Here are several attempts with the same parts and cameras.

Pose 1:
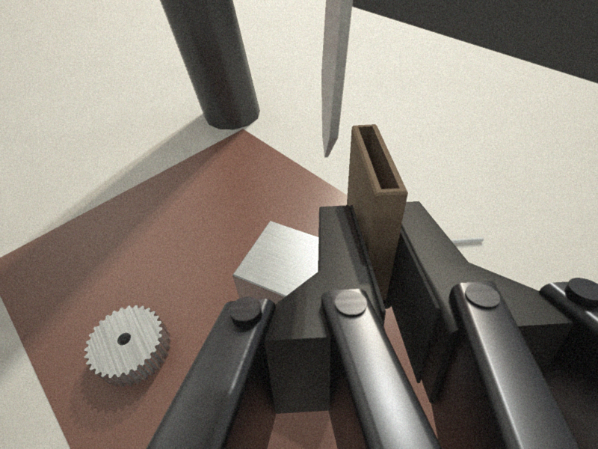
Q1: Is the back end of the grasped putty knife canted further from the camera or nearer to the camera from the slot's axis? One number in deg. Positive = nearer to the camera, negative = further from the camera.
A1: 2
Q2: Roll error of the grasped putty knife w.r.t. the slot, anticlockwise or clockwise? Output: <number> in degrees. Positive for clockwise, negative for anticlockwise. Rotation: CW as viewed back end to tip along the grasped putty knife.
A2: 2
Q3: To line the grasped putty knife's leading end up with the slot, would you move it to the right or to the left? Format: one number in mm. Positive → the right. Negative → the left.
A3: 9.4
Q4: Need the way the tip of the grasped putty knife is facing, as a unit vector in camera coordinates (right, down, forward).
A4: [-0.02, 0.72, 0.69]

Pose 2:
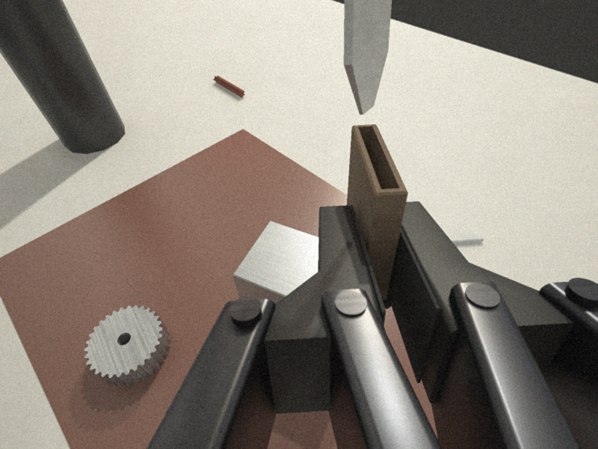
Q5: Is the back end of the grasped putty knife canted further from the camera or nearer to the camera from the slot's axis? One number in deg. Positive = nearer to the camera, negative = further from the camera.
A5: -11
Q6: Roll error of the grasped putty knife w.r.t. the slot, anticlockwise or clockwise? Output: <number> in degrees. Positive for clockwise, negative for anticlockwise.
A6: 26
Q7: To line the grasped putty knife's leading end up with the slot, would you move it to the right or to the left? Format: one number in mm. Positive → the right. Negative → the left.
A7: 2.4
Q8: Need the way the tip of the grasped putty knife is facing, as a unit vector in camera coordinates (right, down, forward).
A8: [0.05, 0.87, 0.49]

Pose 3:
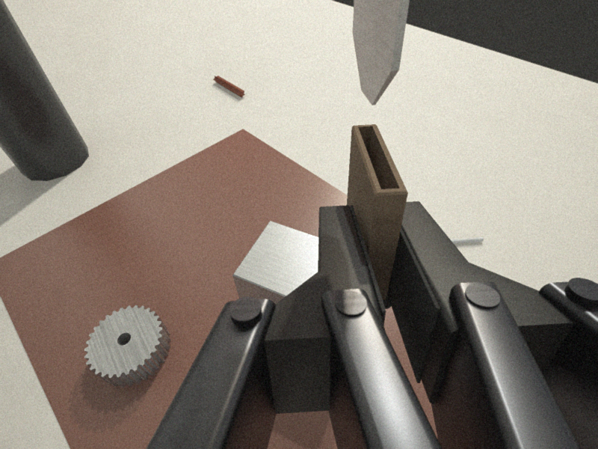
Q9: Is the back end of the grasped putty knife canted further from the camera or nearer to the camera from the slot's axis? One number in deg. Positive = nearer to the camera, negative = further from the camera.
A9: 0
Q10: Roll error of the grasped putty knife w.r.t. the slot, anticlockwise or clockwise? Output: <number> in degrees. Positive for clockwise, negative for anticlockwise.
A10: -5
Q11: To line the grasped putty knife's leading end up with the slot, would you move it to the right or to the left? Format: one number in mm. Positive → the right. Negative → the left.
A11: 2.6
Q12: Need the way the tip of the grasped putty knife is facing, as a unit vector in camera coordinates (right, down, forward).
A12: [0.04, 0.75, 0.66]

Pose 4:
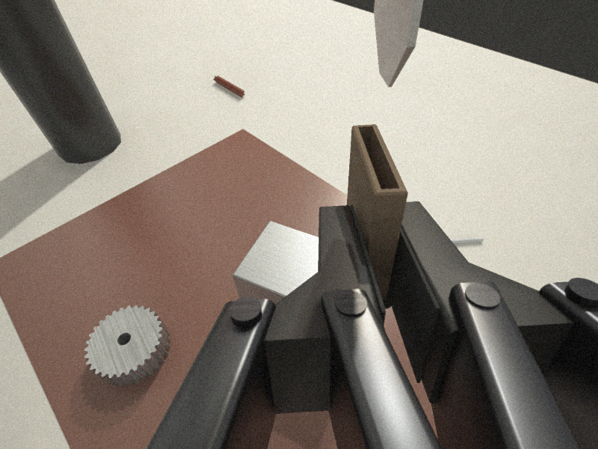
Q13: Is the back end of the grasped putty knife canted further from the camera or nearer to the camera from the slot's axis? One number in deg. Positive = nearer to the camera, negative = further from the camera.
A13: 0
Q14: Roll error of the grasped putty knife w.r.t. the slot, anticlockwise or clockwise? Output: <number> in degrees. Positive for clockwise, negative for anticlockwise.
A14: 0
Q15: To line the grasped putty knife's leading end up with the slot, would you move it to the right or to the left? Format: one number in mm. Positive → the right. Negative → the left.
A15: 0.0
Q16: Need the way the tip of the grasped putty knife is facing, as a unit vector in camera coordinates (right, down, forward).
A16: [0.04, 0.75, 0.66]

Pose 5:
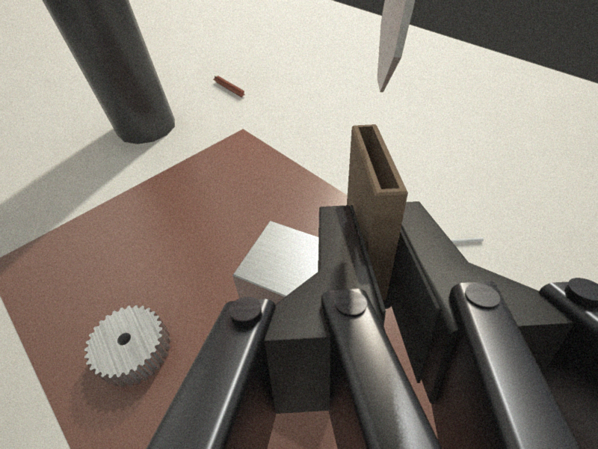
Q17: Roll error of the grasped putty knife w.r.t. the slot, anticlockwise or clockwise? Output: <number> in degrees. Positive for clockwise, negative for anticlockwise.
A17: 7
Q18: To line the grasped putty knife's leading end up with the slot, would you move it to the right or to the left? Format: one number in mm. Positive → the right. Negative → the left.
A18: 0.8
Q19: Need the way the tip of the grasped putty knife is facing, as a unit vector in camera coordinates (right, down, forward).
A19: [-0.05, 0.74, 0.67]

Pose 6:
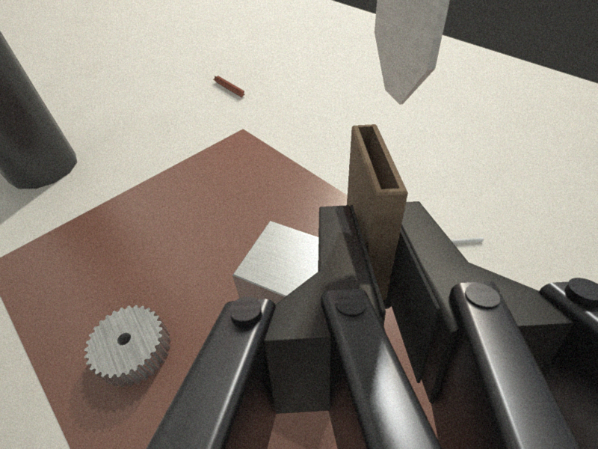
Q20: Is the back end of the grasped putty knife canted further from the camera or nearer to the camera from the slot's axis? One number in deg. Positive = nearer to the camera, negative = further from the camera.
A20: 0
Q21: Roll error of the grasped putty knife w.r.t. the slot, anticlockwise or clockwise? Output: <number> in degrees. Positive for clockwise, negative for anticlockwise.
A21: -8
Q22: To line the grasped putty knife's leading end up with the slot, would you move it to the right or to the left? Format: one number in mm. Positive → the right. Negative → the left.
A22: -1.8
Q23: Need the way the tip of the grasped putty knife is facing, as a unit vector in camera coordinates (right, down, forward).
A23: [0.04, 0.75, 0.66]

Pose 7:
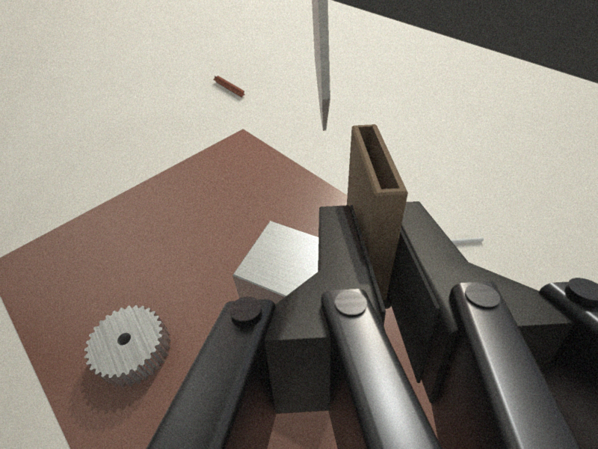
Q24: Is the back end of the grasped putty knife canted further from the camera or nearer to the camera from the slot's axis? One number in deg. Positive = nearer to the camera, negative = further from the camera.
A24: -2
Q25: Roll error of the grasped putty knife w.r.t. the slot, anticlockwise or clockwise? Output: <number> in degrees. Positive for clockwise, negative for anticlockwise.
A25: 1
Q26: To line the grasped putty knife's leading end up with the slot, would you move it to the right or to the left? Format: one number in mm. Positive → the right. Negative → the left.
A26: 10.2
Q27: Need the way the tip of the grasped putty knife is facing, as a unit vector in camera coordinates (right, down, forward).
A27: [0.08, 0.78, 0.62]

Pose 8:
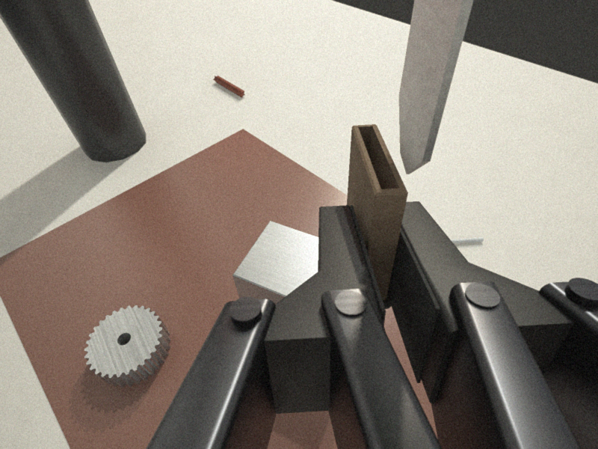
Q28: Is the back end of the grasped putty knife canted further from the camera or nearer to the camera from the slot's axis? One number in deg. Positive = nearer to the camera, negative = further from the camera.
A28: 4
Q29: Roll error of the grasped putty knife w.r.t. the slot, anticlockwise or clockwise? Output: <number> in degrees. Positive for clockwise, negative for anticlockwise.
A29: 5
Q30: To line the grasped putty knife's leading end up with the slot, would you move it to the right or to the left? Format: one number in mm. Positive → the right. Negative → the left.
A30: -5.5
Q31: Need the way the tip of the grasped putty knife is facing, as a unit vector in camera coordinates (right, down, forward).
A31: [0.04, 0.71, 0.71]
